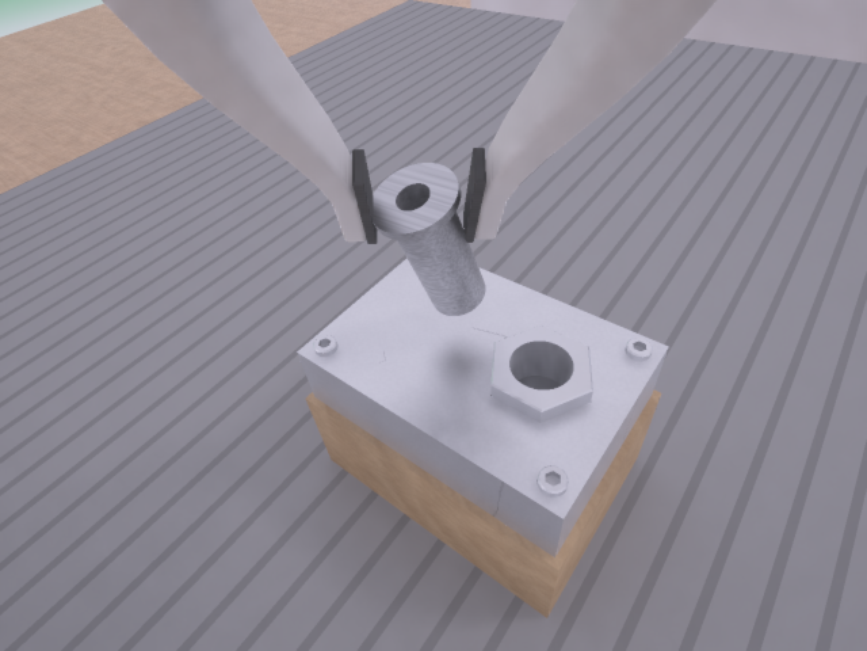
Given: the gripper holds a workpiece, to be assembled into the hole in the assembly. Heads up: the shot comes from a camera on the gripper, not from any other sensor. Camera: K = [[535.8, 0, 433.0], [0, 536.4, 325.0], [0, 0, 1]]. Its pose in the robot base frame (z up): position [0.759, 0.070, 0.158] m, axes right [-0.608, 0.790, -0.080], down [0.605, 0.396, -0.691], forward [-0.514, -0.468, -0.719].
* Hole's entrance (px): (541, 364)
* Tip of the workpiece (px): (458, 292)
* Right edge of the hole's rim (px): (573, 365)
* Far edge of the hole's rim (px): (539, 340)
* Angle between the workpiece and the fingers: 25 deg
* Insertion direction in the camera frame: [0.08, 0.69, 0.72]
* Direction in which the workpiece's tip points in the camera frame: [0.30, 0.51, 0.81]
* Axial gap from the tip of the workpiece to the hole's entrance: 9 mm
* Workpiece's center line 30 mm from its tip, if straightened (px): (451, 186)
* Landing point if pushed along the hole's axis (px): (459, 317)
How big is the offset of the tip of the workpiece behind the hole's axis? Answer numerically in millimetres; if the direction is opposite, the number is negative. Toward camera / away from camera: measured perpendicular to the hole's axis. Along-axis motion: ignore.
15
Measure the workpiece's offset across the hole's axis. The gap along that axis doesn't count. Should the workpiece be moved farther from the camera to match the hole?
No
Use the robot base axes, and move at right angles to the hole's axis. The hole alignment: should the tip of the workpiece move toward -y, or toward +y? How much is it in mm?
+y, 25 mm
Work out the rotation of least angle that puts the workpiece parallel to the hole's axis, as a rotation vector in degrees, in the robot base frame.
[-4, -17, 0]
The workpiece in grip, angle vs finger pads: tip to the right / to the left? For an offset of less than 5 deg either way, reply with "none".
Right
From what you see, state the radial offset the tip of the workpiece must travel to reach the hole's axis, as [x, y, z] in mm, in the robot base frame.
[2.3, 25.2, 0.0]
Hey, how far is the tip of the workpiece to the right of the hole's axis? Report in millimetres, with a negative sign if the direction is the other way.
-20
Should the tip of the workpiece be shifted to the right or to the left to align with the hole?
Right
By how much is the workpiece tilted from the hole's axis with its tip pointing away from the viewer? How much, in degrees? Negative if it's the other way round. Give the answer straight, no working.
13
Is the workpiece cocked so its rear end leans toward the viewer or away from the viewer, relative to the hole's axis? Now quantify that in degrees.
Toward, 13 deg
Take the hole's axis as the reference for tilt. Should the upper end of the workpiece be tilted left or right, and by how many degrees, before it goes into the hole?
Right, 12 degrees
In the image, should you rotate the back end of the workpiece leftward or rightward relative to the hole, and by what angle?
Rightward, 12°
